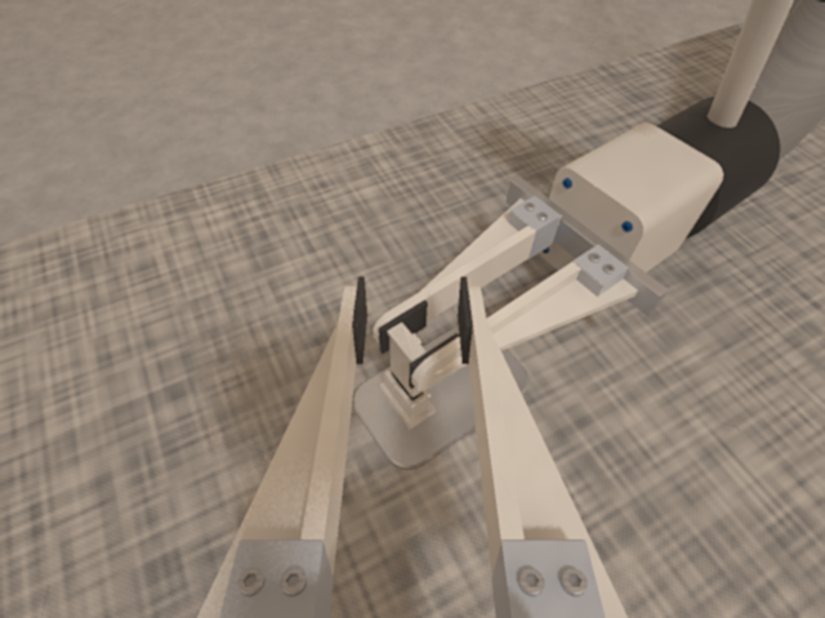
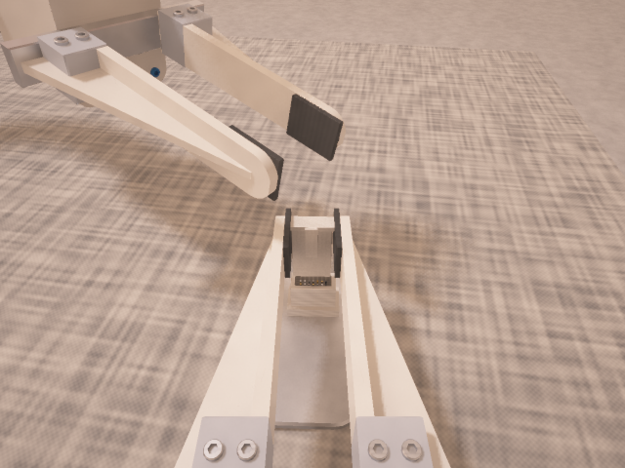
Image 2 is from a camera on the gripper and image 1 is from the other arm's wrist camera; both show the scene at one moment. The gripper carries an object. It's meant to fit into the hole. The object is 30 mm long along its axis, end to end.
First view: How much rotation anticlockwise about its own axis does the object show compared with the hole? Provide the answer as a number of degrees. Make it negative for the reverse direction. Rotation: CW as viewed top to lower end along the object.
0
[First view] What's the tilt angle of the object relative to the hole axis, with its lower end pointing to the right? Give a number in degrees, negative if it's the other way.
0
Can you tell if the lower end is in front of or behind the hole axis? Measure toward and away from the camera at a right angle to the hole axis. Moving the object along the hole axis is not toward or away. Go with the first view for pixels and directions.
In front
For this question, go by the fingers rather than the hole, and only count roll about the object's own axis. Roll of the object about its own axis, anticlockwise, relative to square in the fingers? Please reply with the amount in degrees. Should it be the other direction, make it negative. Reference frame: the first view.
-2
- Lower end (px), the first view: (407, 379)
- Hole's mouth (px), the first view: (407, 383)
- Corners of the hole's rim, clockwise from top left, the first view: (389, 373), (402, 365), (424, 393), (412, 402)
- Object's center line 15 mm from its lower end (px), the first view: (407, 362)
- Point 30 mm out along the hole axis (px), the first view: (407, 348)
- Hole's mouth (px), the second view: (313, 280)
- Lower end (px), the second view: (311, 271)
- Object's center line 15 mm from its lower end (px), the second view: (311, 248)
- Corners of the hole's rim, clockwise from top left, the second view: (295, 274), (331, 275), (331, 286), (294, 285)
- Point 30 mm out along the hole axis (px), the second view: (313, 232)
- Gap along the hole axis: 0.0056 m
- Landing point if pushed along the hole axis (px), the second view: (311, 279)
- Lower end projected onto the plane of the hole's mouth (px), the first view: (407, 385)
